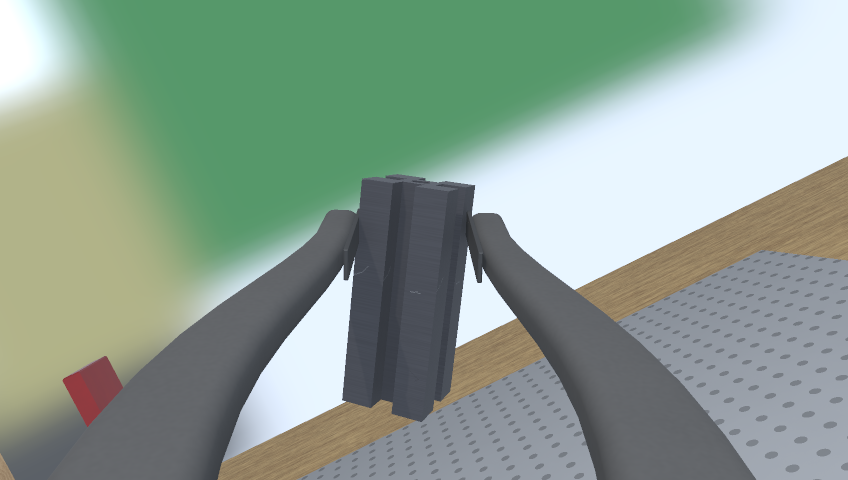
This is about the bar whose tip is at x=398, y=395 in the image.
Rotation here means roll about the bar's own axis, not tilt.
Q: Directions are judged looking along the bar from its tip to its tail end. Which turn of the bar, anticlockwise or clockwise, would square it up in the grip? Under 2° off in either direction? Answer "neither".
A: Clockwise
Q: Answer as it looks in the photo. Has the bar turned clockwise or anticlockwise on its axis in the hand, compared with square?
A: Clockwise
